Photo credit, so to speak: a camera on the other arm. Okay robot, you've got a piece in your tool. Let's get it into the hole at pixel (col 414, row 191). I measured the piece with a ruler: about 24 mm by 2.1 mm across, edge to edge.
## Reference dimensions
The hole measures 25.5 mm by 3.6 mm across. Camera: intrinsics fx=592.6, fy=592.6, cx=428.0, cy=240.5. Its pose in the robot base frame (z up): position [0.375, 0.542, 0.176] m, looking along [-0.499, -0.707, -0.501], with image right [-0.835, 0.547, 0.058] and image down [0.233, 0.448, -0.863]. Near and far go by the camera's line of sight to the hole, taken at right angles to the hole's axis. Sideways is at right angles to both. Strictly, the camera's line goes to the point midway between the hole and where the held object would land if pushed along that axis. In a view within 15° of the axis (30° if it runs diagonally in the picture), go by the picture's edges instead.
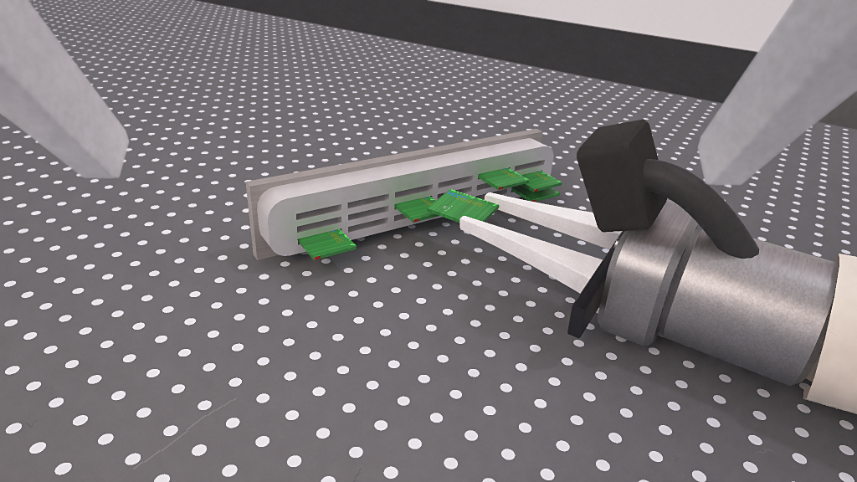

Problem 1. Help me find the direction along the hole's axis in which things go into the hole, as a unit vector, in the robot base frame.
[-0.01, -1.00, 0.00]
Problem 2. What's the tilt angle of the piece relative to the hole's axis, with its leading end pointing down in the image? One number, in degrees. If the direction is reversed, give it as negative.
15
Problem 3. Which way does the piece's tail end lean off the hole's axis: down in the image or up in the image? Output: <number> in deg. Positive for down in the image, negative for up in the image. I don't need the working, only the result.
-15
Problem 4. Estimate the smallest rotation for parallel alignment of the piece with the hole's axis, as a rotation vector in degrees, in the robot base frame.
[0, 0, -24]
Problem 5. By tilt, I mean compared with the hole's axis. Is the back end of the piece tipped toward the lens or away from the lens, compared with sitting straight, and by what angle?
Away from the lens, 19°
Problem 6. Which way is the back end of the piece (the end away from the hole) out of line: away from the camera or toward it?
Away from the camera
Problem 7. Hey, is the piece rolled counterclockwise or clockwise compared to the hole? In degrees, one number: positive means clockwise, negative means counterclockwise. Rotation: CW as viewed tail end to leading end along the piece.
-7
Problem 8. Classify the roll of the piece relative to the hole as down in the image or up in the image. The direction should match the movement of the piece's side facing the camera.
down
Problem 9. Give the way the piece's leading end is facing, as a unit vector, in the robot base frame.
[0.40, -0.92, 0.00]
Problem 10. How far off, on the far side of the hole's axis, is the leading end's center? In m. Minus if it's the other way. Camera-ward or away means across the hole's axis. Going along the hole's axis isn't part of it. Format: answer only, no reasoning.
0.005
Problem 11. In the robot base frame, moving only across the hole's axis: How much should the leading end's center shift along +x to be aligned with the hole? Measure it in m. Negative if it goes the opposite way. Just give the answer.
0.007
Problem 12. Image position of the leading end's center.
(438, 199)
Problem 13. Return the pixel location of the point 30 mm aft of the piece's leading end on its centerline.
(485, 215)
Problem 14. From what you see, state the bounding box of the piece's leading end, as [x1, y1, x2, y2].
[426, 188, 449, 211]
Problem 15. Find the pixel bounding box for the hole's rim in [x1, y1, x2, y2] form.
[394, 184, 432, 198]
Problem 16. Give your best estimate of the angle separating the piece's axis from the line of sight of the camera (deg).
63 degrees
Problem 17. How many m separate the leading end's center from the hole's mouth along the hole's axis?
0.015 m
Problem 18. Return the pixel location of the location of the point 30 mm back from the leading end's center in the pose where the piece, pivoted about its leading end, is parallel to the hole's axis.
(470, 222)
